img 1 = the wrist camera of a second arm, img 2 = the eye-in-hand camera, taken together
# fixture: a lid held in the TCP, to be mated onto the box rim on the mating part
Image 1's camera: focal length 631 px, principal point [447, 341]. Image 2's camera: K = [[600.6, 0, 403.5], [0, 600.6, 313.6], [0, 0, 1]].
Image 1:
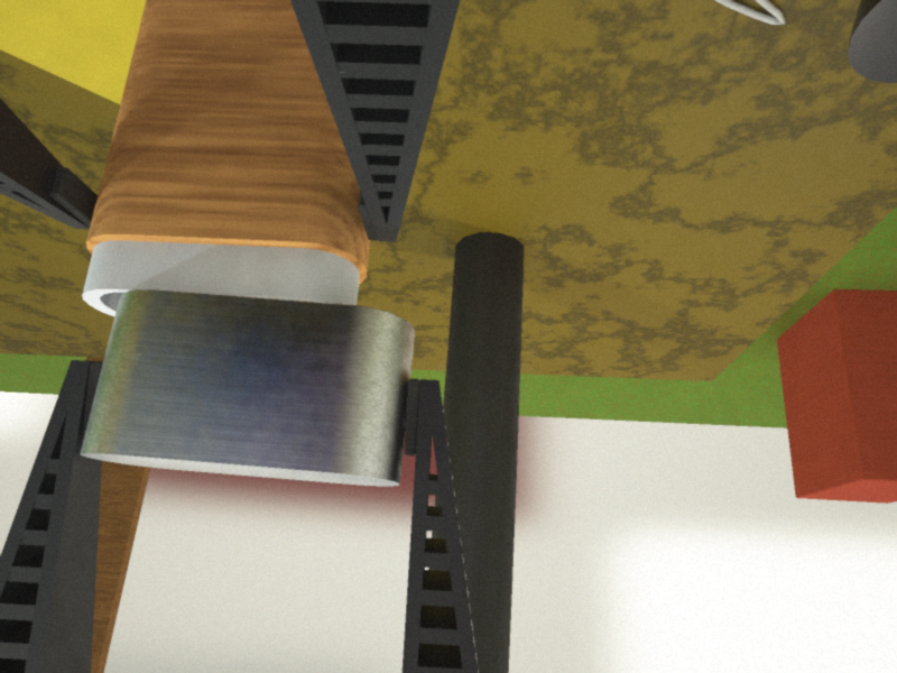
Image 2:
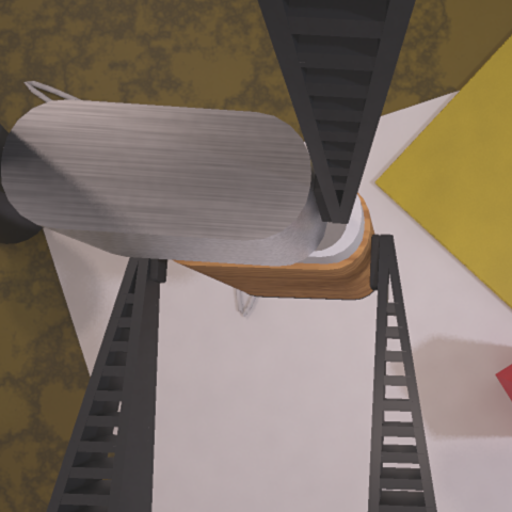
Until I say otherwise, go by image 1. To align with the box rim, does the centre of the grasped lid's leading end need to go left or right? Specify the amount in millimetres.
Left, 10 mm

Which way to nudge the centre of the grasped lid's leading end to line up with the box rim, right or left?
Left

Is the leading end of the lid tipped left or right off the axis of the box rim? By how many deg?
Right, 1°

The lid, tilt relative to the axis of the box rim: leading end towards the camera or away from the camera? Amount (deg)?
Towards, 1°

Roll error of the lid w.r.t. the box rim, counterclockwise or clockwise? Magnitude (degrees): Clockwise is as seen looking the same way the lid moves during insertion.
Clockwise, 1°

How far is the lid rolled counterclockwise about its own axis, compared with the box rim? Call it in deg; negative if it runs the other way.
-1

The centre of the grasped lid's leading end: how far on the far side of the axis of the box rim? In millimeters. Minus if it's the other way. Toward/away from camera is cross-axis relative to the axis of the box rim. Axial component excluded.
-4

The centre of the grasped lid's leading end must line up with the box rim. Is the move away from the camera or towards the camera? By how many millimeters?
Away, 4 mm

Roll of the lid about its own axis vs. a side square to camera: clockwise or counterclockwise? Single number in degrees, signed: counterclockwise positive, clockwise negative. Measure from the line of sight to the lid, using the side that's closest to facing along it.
17
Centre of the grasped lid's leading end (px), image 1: [271, 318]
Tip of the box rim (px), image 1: [222, 312]
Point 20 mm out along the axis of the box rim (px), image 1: [205, 409]
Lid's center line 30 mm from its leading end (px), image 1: [245, 468]
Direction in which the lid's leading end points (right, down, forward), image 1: [0.08, -0.95, 0.30]
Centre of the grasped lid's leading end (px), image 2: [206, 210]
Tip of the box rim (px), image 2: [249, 212]
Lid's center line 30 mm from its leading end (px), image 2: [157, 170]
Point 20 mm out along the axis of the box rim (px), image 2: [224, 188]
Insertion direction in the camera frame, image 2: [0.01, 0.08, 1.00]
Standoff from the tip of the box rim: 1 mm
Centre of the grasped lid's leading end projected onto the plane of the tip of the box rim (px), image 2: [207, 211]
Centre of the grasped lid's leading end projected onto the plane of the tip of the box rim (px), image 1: [271, 314]

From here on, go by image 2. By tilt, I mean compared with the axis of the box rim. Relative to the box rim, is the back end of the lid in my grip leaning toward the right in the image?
Yes

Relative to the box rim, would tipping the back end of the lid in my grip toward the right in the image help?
No

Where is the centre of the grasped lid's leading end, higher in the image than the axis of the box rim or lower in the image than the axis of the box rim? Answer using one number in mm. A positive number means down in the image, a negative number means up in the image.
0
